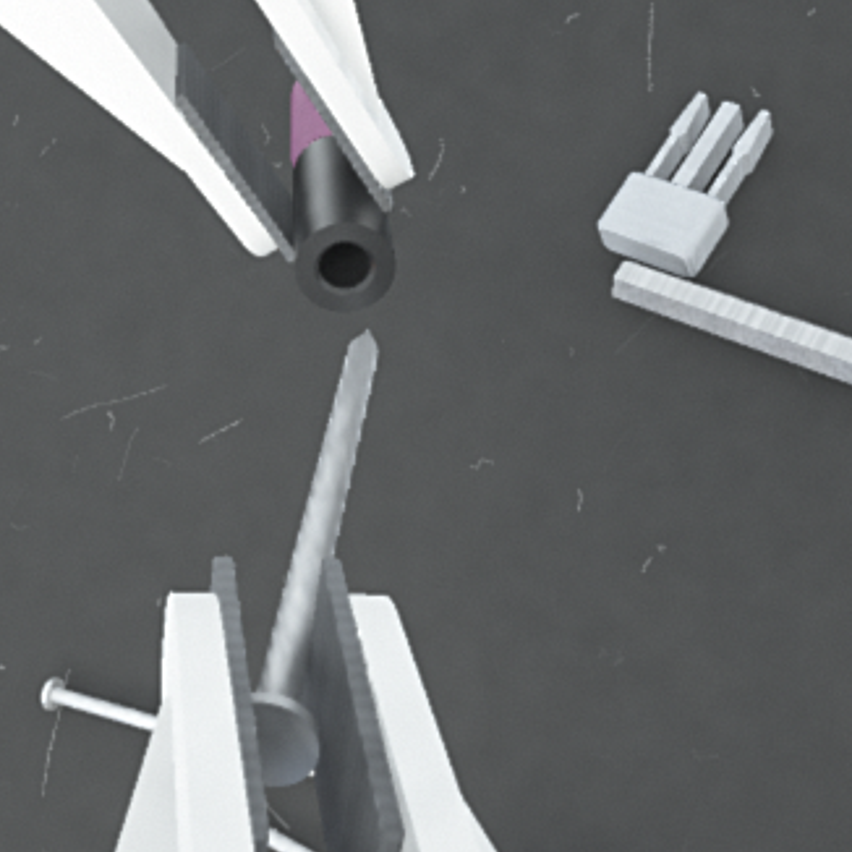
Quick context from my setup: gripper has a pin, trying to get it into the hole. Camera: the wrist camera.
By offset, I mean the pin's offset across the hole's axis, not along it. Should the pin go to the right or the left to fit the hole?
It should go to the left.
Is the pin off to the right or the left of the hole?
It's off to the right.
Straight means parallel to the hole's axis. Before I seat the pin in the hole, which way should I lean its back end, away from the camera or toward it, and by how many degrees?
Away from the camera, by 7 degrees.
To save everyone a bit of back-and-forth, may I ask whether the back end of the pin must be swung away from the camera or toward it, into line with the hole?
Away
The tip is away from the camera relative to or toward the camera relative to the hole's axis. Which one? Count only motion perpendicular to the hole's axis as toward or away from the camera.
away
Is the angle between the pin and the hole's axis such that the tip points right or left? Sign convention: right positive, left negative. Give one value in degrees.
8
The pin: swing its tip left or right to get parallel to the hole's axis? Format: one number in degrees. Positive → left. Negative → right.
8
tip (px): (367, 332)
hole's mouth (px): (345, 268)
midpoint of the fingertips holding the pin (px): (267, 630)
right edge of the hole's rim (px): (371, 265)
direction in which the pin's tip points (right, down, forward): [0.21, -0.38, 0.90]
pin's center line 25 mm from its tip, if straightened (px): (383, 471)
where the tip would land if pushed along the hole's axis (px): (367, 327)
